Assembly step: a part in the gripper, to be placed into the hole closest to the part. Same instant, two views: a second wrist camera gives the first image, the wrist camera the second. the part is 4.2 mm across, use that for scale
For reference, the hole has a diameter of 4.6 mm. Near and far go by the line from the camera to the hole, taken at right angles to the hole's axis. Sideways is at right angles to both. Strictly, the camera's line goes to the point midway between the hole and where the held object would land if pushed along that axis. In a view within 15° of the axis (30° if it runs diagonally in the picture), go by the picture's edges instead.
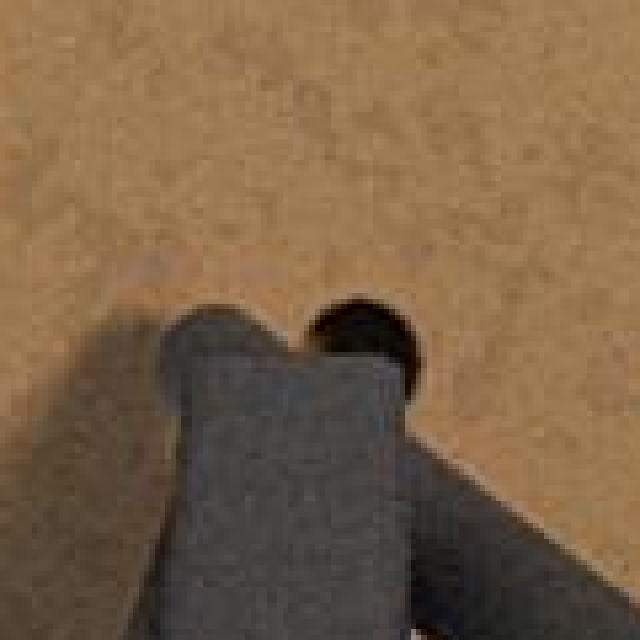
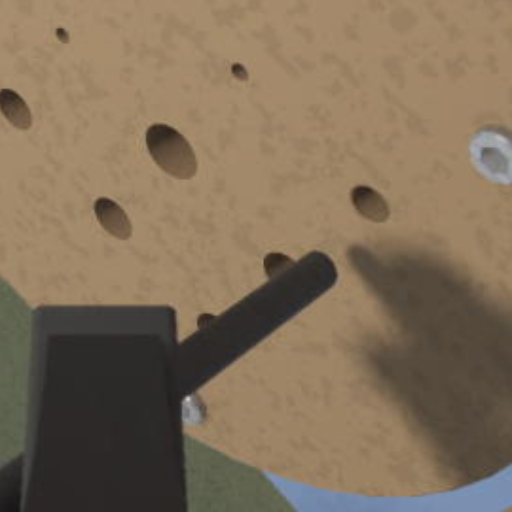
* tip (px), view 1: (212, 364)
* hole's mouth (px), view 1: (358, 365)
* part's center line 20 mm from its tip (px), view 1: (363, 488)
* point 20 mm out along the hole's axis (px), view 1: (329, 492)
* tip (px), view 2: (319, 270)
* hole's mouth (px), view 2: (369, 205)
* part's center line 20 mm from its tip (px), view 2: (216, 345)
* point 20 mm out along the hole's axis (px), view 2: (264, 323)
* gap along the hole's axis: 7.0 mm
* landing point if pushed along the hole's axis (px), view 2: (353, 231)
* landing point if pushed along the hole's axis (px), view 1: (228, 326)

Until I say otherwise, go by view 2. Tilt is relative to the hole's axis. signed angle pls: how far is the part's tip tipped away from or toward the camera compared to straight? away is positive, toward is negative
+17°

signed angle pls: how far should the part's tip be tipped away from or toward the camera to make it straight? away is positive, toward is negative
-17°

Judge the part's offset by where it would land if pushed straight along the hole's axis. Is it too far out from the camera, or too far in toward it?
Too far out from the camera, 5.0 mm.

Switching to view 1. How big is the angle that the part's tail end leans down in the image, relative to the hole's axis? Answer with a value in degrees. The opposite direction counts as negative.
0
